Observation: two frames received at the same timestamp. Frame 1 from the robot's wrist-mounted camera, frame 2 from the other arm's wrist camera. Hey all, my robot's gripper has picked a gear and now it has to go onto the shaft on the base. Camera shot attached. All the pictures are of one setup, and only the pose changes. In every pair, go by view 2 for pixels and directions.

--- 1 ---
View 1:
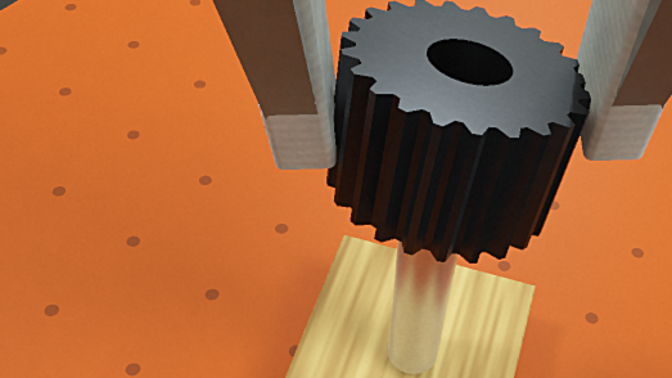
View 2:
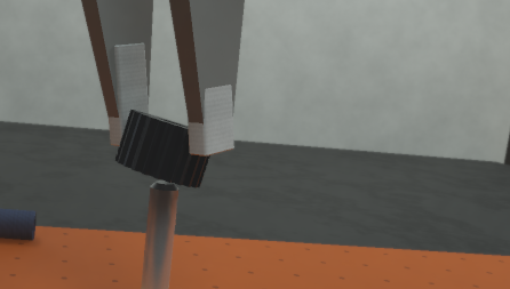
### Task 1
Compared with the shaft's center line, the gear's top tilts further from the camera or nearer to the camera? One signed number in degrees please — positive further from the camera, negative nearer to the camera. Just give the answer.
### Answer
3.4

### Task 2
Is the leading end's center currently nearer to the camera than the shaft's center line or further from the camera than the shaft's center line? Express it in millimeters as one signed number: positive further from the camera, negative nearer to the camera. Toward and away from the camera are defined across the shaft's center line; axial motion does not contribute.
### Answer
-3

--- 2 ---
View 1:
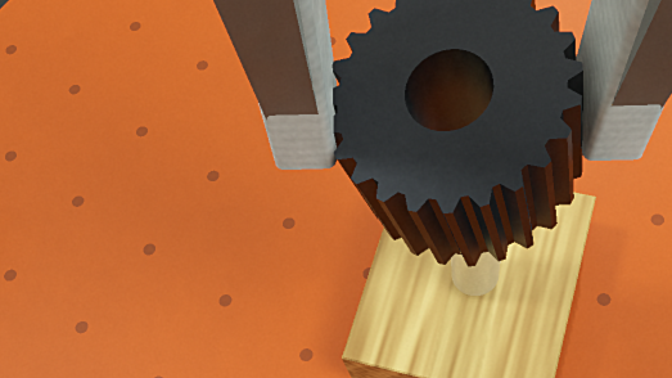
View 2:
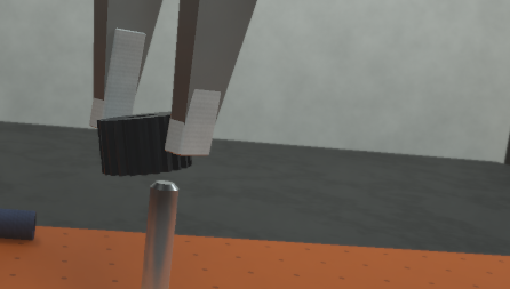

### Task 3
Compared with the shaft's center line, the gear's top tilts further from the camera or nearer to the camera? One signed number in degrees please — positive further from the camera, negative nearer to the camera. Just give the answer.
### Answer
2.0

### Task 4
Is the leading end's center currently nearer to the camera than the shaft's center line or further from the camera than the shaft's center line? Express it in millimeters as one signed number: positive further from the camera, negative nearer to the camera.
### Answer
-5
